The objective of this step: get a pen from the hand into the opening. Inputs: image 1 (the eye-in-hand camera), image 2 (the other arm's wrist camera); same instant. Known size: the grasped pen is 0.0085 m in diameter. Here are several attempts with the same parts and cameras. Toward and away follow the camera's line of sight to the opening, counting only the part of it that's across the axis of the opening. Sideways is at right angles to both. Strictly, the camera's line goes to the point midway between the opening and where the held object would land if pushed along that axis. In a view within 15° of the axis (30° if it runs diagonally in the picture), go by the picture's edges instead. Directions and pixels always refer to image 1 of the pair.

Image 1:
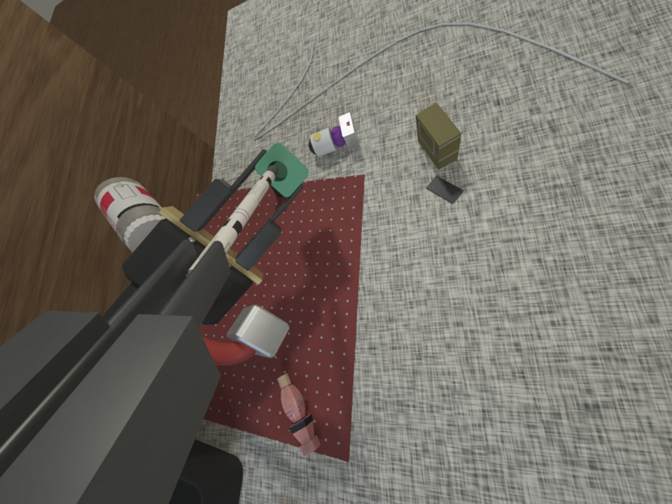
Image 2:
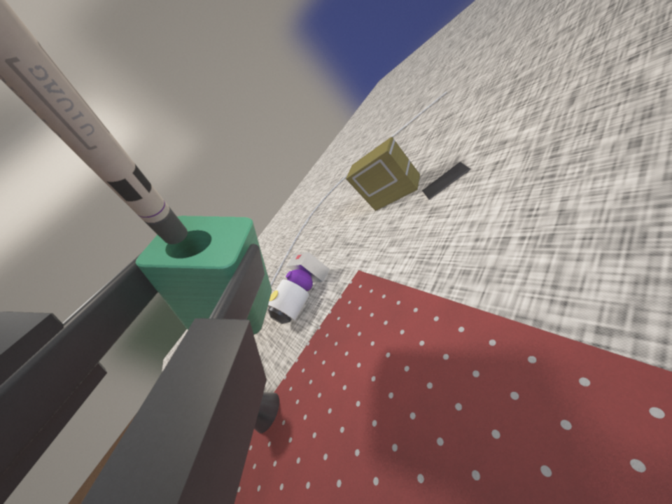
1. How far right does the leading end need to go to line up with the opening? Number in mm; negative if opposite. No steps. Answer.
2.4
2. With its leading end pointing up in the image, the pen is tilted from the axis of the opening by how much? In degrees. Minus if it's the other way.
16
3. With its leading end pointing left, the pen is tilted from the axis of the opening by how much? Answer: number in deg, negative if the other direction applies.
-9
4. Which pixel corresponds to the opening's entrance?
[277, 171]
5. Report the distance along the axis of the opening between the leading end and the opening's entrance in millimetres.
4.5 mm

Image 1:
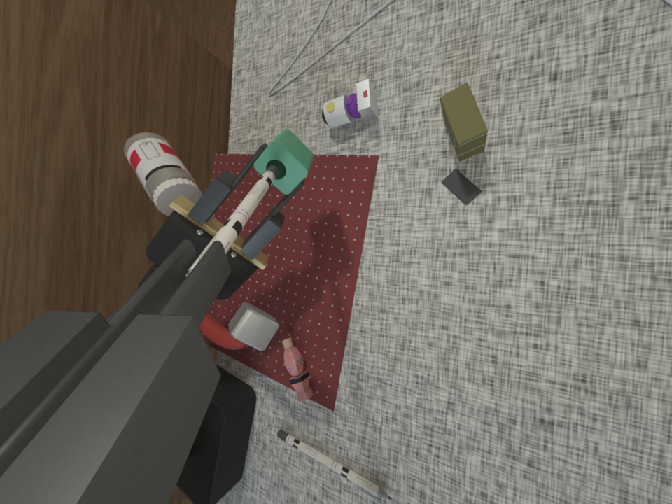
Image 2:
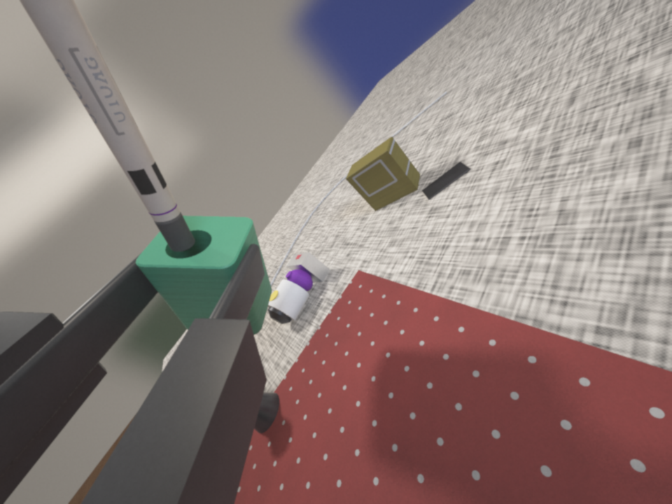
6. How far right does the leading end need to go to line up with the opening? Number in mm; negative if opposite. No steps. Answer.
2.0
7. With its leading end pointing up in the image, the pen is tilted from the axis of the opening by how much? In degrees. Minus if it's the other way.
0
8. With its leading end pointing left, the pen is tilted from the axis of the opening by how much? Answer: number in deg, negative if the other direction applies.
0
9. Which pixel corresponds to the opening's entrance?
[276, 170]
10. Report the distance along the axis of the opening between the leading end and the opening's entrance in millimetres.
0.2 mm

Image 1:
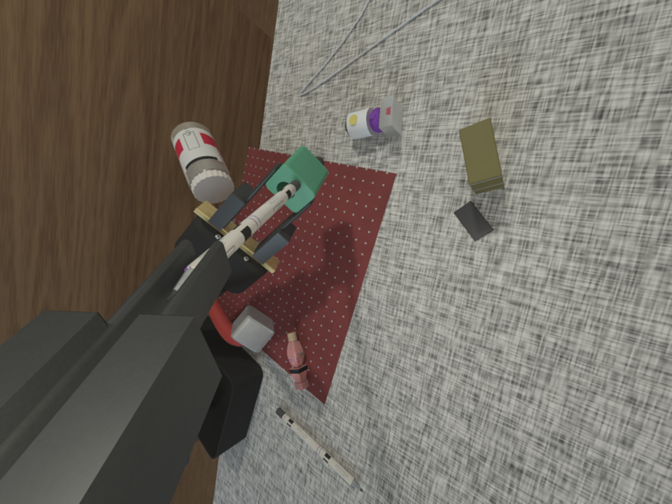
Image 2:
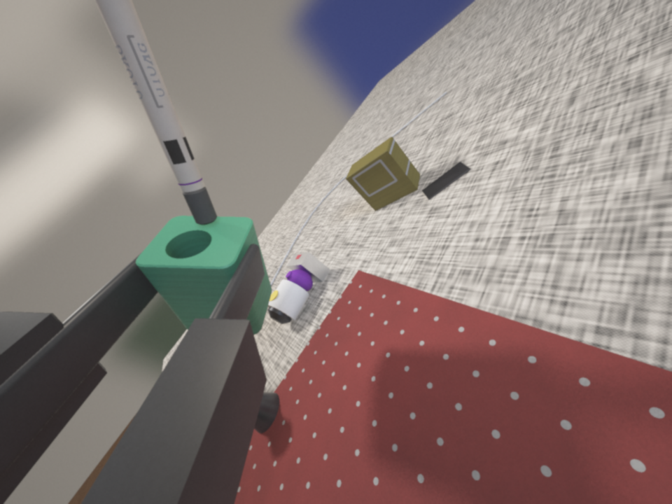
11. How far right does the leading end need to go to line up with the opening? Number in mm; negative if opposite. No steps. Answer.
-3.7
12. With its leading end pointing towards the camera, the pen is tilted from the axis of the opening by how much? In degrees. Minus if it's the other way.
-10
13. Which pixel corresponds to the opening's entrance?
[285, 190]
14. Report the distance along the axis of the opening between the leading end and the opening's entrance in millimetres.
1.1 mm

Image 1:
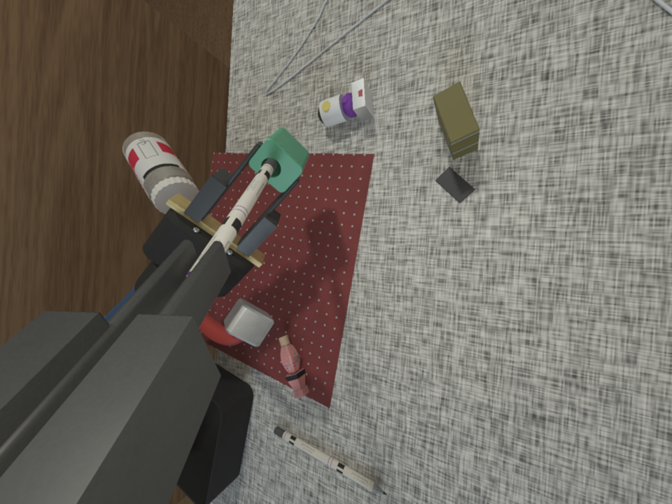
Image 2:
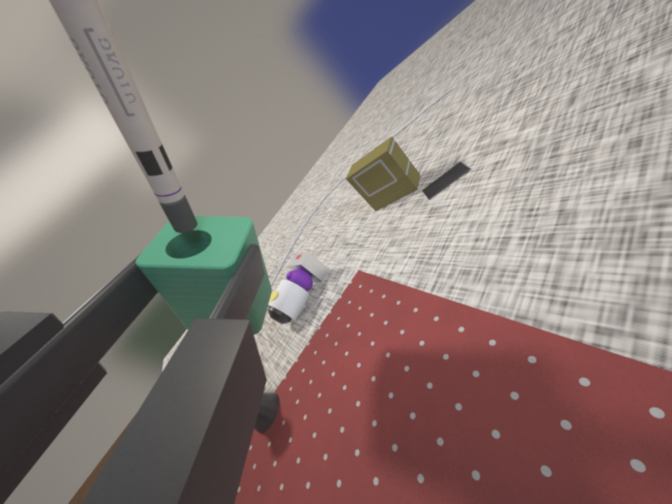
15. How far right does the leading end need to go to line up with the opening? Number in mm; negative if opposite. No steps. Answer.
-2.3
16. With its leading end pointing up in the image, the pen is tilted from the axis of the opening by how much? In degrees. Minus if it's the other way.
3
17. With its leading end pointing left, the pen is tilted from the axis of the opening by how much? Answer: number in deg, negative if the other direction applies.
0
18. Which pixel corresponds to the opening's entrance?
[271, 168]
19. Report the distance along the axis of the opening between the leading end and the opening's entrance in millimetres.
3.3 mm

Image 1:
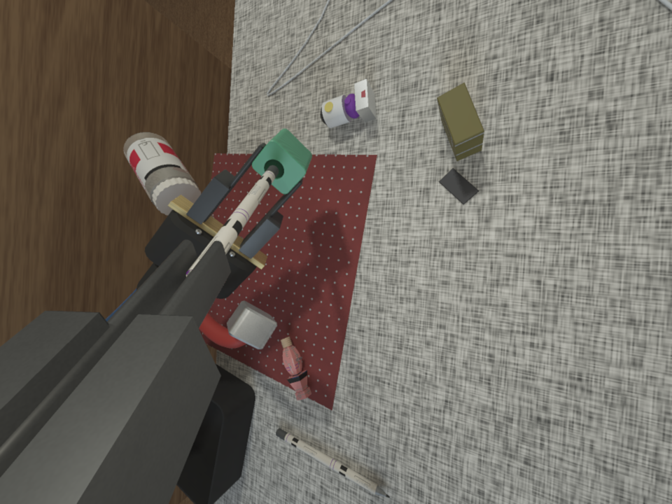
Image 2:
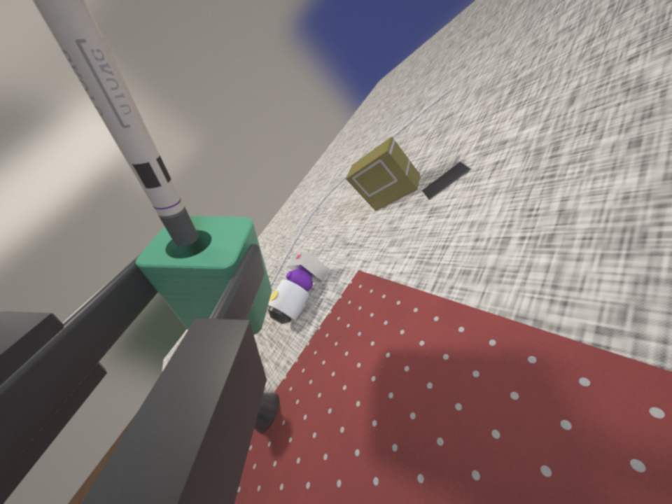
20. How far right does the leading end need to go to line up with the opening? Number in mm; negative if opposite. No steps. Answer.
0.0
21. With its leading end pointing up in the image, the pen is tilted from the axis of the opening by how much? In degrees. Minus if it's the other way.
0
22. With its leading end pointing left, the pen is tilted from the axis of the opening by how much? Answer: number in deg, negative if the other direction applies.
0
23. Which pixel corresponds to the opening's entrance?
[274, 169]
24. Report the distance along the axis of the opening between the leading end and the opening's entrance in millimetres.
1.4 mm

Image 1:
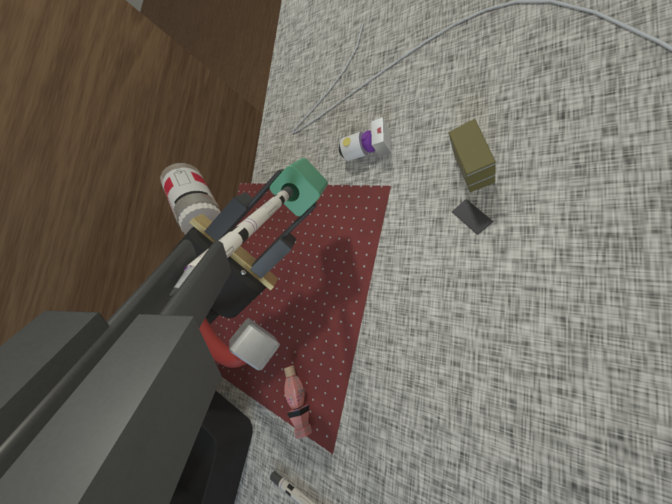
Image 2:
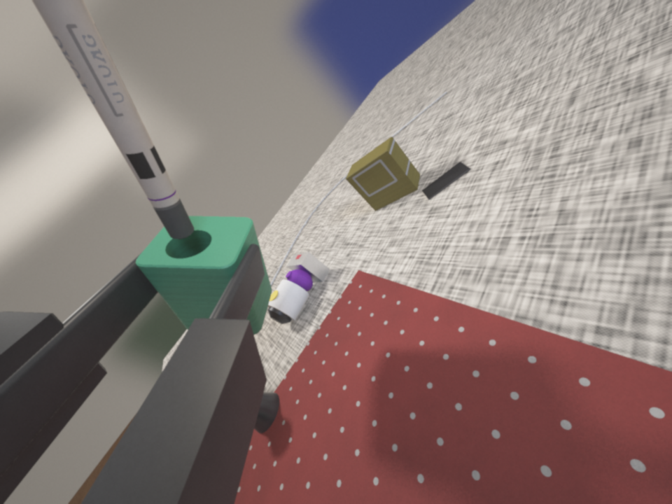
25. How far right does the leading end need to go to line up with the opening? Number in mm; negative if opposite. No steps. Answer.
0.0
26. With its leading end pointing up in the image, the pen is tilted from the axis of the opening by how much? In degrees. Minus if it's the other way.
0
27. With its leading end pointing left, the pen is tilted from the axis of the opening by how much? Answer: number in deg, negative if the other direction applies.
0
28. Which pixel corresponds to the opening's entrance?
[290, 192]
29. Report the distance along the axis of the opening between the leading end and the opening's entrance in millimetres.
3.7 mm
